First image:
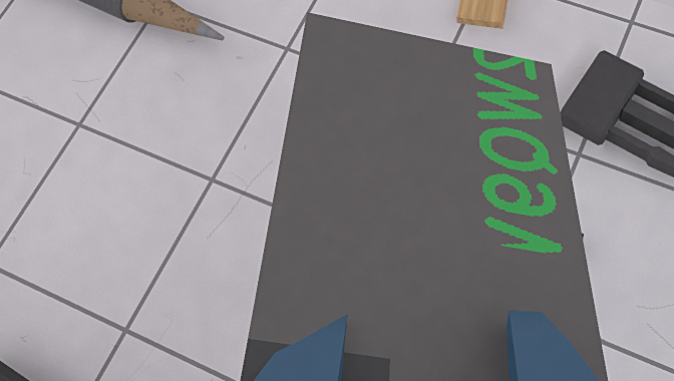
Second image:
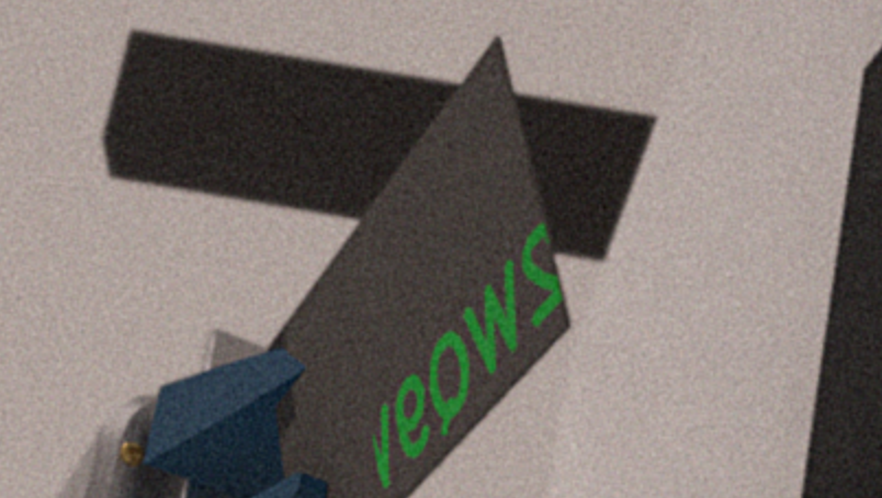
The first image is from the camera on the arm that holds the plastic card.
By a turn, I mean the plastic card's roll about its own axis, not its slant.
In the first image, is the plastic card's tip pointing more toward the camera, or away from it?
away

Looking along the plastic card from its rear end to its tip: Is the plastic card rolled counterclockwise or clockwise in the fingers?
clockwise
